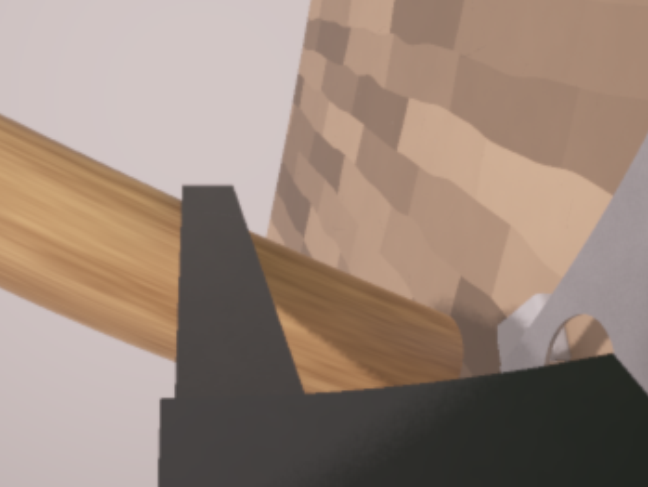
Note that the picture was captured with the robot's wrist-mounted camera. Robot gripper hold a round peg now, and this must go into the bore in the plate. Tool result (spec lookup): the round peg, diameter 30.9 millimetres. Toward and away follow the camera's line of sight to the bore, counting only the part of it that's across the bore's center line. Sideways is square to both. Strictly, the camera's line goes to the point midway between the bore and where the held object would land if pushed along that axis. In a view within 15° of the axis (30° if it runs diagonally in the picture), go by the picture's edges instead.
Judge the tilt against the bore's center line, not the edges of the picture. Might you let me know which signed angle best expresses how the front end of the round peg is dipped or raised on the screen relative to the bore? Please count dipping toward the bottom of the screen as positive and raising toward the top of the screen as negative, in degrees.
+14°
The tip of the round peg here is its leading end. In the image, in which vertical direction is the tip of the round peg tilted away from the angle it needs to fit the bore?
Down
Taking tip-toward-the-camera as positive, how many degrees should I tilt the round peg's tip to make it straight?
11 degrees
